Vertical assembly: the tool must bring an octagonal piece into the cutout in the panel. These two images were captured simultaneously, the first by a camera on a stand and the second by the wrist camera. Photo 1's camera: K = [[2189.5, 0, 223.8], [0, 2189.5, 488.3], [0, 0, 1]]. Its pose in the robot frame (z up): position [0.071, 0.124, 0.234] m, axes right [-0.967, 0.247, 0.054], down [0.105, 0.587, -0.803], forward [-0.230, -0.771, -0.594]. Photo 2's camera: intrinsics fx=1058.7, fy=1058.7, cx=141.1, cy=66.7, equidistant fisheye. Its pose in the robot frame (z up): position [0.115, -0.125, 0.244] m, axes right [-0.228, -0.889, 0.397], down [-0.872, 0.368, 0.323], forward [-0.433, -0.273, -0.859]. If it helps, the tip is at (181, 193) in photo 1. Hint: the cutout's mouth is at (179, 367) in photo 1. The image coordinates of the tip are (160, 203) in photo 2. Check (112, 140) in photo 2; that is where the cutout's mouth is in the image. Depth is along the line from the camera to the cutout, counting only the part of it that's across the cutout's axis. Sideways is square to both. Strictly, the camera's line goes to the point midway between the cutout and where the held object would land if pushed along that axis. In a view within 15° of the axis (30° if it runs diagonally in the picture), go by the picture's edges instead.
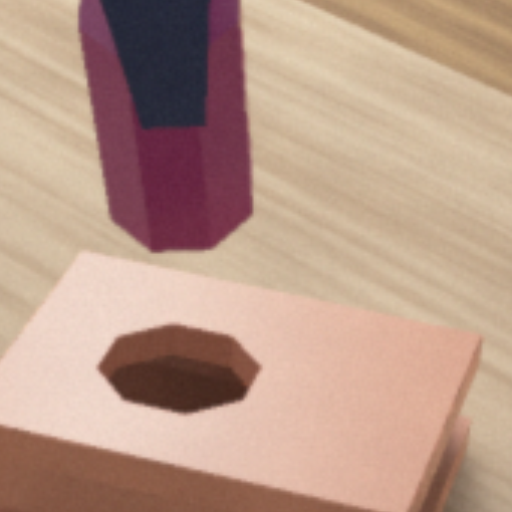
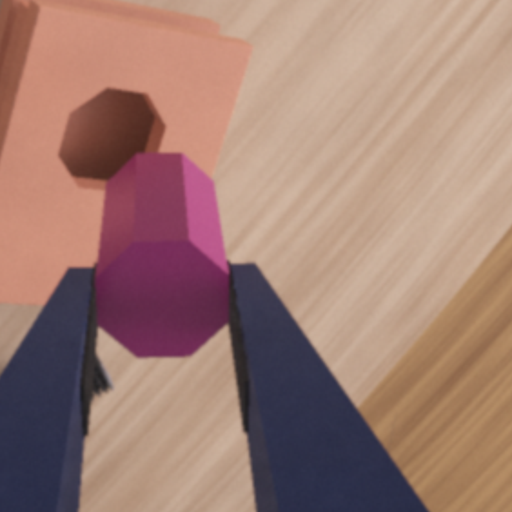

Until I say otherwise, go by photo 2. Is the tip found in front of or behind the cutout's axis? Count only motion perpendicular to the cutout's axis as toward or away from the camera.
in front

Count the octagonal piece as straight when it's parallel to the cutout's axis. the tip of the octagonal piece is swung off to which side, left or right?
right

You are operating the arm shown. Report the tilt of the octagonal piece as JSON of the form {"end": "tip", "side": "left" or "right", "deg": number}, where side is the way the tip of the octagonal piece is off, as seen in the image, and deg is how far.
{"end": "tip", "side": "right", "deg": 14}

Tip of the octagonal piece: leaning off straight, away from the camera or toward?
Away

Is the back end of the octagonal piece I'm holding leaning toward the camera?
Yes.
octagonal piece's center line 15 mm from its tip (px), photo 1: (175, 134)
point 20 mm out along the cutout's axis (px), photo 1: (184, 268)
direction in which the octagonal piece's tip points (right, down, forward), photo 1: [0.05, 0.50, 0.87]
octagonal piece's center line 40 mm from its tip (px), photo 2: (162, 286)
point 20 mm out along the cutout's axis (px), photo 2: (145, 174)
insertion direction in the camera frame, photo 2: [-0.40, -0.32, 0.86]
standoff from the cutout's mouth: 36.1 mm
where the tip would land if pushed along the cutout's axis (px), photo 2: (99, 139)
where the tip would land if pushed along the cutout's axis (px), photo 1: (172, 378)
